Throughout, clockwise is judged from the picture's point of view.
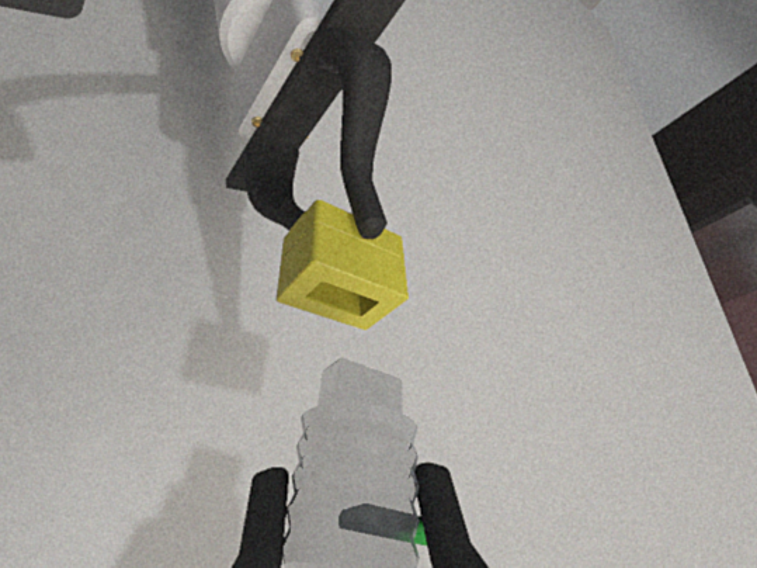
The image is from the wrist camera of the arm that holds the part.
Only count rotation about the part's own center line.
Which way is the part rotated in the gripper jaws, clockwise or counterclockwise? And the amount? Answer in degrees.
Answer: Clockwise, 29 degrees

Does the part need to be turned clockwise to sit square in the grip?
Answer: No
